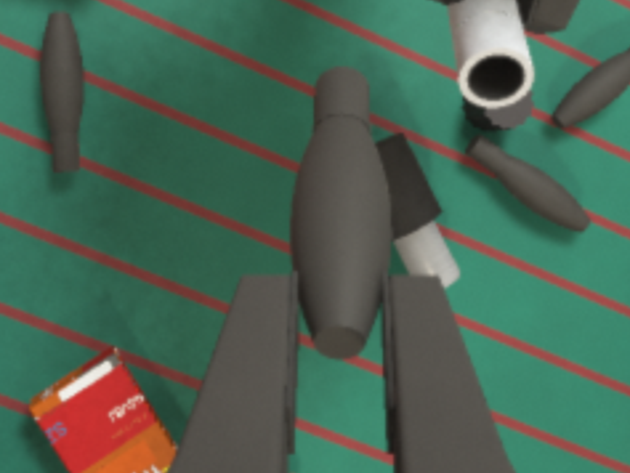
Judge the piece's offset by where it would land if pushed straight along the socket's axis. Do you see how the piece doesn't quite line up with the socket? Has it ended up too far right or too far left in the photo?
It's ended up too far left.
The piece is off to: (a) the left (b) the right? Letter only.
a
